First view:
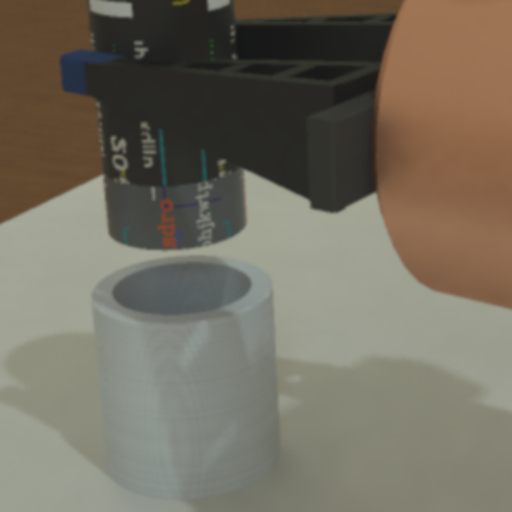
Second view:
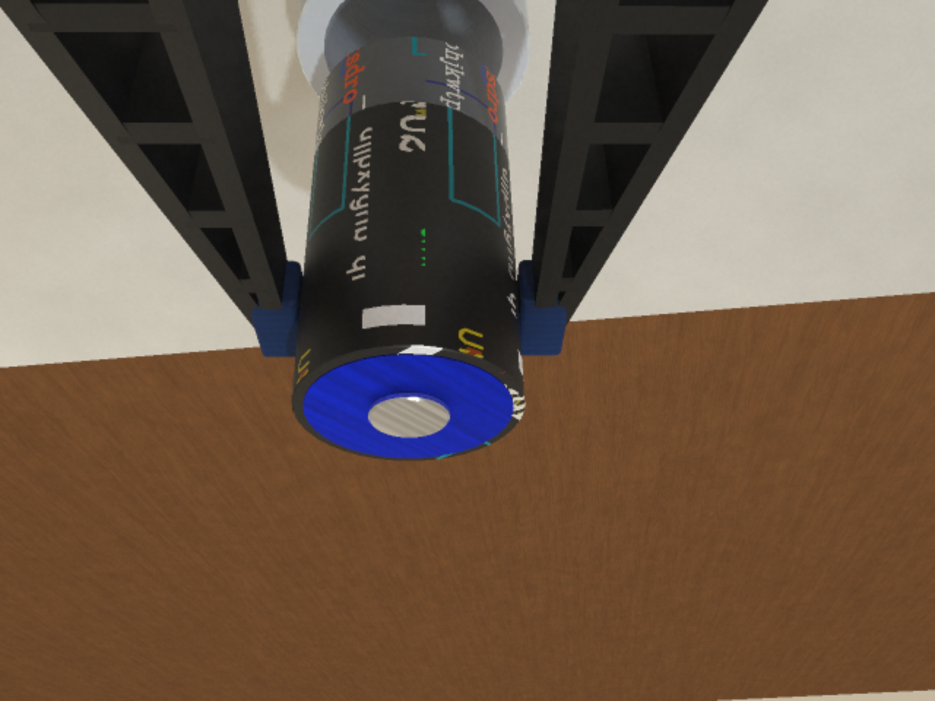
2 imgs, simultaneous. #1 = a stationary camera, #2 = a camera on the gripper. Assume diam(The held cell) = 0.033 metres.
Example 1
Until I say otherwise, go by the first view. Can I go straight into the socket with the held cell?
Yes. It's lined up and straight, so slide it straight in.
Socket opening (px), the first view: [182, 287]
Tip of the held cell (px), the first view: [177, 226]
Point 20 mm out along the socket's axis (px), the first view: [176, 209]
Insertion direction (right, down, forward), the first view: [0.02, 0.94, 0.34]
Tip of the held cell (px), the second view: [413, 112]
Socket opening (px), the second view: [414, 54]
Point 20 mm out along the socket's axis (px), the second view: [412, 129]
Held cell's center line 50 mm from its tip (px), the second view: [410, 346]
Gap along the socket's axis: 16 mm
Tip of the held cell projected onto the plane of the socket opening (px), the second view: [414, 55]
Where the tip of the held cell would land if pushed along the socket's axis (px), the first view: [182, 287]
